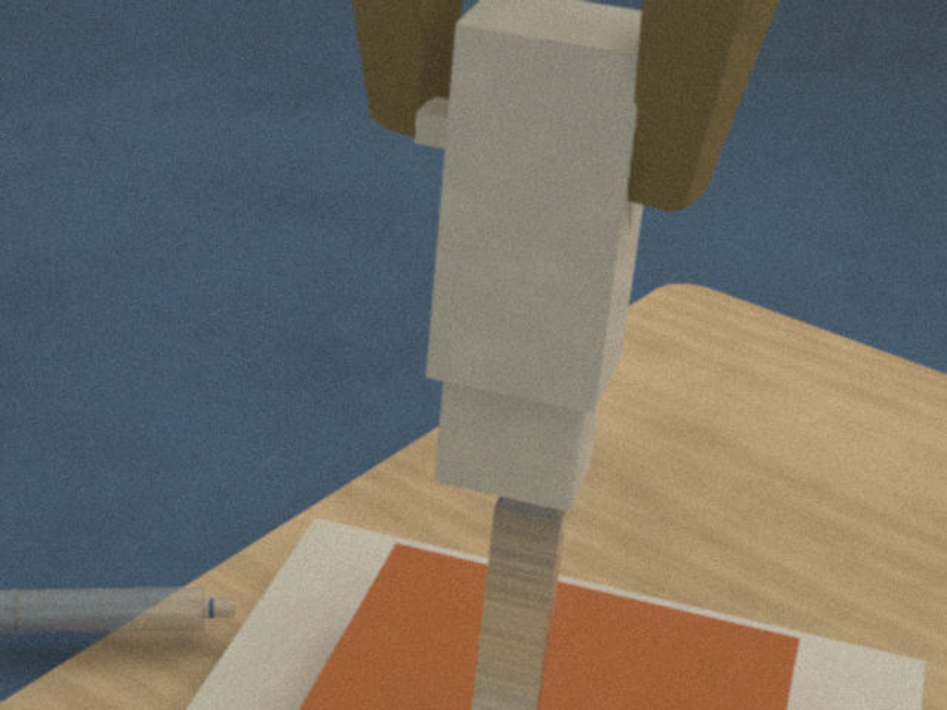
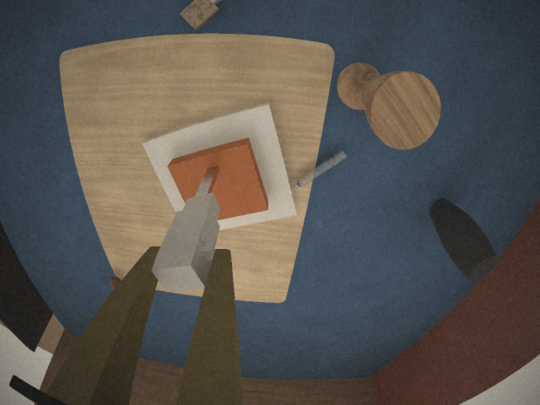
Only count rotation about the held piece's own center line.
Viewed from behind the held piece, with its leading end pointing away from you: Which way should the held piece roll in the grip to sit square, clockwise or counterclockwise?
Clockwise

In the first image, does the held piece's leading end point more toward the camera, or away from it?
Away

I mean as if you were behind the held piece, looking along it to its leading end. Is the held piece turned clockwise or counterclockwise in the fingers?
Counterclockwise
